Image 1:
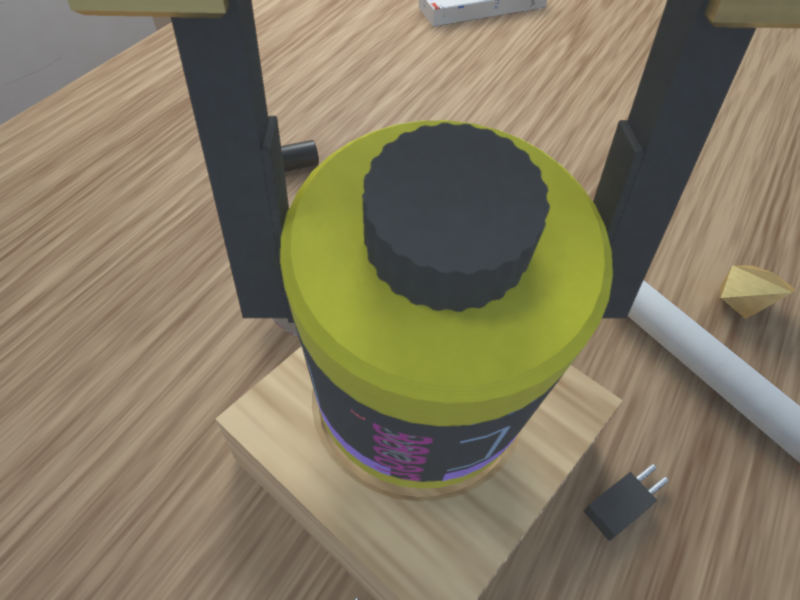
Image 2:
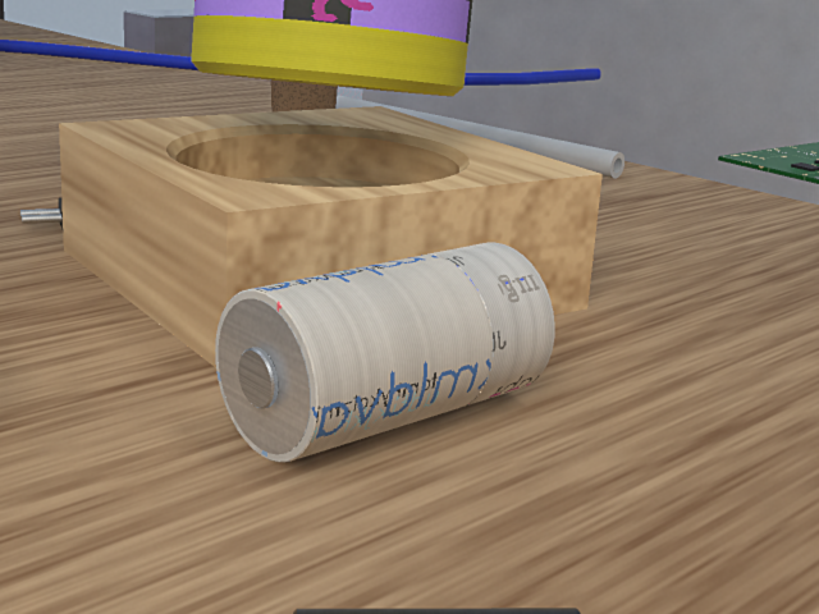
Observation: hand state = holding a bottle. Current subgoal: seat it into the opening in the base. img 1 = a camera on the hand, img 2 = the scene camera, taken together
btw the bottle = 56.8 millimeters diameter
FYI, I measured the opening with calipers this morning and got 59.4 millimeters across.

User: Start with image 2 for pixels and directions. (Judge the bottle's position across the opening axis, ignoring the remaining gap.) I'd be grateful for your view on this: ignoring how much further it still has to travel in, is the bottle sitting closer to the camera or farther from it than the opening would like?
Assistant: farther
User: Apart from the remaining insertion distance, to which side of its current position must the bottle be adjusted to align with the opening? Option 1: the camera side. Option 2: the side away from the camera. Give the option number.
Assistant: 1
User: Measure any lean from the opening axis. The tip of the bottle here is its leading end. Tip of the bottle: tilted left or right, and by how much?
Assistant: Left by 3°
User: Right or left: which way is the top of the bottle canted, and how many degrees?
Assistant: Right, 3 degrees
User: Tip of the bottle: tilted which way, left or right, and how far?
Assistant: 3° to the left
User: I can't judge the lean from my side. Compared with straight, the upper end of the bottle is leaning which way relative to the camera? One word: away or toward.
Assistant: away
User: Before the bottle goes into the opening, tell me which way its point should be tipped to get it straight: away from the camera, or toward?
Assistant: Away
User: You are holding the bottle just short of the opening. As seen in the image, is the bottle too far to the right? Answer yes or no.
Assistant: Yes
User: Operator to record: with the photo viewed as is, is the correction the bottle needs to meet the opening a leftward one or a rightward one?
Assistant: Leftward
